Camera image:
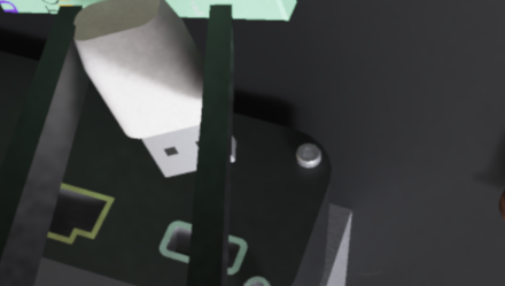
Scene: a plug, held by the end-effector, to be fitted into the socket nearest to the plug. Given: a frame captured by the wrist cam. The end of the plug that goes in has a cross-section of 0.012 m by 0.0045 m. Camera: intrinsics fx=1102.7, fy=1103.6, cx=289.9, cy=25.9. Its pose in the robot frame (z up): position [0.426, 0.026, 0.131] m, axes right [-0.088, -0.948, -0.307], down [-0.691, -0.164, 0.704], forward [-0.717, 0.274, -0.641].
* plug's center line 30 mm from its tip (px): (124, 28)
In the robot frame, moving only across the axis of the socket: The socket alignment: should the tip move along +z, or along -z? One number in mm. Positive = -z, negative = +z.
-0.4
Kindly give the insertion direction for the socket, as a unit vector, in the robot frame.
[-0.99, 0.10, 0.00]
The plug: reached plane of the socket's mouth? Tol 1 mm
no
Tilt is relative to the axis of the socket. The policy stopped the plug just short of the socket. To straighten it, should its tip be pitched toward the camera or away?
Its tip should be pitched away from the camera.
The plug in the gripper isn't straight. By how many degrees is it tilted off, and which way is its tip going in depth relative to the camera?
8°, tip toward the camera
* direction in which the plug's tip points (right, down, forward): [0.32, 0.70, 0.64]
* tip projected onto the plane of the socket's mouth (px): (208, 246)
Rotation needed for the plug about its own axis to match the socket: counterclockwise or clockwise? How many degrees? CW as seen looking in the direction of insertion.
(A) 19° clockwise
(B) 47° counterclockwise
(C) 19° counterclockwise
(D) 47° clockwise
A
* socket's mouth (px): (203, 247)
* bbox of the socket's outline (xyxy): [165, 226, 241, 269]
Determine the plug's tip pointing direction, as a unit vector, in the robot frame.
[-0.97, -0.24, -0.01]
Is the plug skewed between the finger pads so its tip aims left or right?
right
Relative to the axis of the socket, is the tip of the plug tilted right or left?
right
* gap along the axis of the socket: 26.8 mm
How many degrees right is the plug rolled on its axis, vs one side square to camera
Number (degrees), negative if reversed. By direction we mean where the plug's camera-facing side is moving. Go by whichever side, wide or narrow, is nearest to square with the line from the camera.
-25
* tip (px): (200, 159)
